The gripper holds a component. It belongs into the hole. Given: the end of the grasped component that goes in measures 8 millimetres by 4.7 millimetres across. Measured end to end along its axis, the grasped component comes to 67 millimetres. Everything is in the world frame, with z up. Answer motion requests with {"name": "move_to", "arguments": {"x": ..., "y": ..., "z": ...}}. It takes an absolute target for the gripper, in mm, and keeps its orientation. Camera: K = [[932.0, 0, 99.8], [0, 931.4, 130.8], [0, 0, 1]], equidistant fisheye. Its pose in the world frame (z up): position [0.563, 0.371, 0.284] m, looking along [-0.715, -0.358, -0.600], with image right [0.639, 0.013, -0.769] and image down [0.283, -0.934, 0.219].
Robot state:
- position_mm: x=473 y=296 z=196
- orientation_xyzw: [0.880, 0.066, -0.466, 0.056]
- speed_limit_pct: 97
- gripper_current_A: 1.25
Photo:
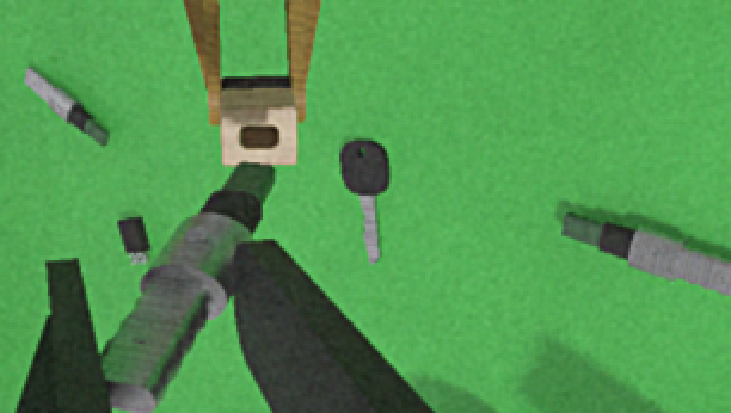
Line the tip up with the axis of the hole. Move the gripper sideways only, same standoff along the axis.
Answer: {"name": "move_to", "arguments": {"x": 474, "y": 297, "z": 195}}
